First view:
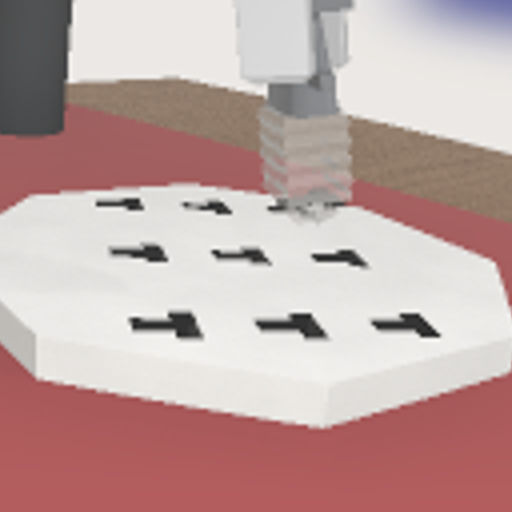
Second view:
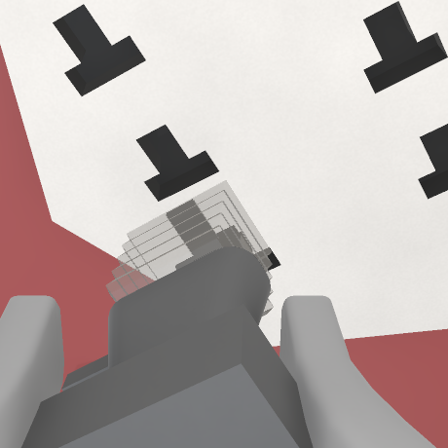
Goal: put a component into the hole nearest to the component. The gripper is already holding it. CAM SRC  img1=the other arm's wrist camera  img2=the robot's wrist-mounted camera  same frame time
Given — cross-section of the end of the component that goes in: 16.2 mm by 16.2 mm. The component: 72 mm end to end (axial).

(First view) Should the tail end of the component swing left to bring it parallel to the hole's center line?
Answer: No

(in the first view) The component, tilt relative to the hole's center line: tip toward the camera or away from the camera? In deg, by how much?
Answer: 3 degrees away

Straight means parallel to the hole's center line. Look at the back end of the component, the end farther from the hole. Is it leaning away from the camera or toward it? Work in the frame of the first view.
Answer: Toward it

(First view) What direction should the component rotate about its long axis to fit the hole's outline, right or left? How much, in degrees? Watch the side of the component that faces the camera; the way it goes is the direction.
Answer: 2 degrees left

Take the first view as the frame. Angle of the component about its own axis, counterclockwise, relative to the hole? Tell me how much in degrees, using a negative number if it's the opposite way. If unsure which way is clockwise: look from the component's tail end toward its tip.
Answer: 2

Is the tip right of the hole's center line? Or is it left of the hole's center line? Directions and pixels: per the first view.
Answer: Right

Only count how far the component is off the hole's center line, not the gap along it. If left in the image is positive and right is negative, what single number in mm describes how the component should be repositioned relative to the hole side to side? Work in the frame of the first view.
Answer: +1.8 mm

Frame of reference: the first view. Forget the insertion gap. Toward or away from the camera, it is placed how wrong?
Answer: Too far away from the camera

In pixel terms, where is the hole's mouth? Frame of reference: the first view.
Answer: (288, 325)

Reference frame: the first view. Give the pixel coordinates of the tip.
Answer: (308, 220)

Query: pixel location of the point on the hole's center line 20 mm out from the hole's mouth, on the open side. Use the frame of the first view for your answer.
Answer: (297, 258)

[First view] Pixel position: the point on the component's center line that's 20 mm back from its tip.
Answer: (304, 151)

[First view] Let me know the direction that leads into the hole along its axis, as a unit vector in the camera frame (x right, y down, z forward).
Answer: [-0.11, 0.94, 0.31]

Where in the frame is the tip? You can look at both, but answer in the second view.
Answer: (201, 225)

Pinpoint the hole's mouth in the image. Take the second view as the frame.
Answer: (169, 160)

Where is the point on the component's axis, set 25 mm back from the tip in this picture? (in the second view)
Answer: (191, 283)

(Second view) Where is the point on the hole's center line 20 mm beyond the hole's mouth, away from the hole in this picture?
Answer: (166, 203)

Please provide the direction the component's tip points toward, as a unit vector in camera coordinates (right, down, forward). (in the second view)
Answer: [0.07, -0.36, 0.93]

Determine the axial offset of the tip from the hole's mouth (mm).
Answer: 28.7

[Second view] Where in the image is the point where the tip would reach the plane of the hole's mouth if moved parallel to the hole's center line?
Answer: (201, 160)

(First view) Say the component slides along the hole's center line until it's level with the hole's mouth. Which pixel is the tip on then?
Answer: (296, 316)

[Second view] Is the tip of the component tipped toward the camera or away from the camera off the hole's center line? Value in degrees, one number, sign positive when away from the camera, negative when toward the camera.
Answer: 9

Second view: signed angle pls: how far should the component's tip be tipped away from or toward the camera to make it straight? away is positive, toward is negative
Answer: -9°

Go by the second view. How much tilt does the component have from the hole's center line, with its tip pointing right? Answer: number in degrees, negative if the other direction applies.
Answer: 5

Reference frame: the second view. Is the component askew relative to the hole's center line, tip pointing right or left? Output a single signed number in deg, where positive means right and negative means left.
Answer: 5
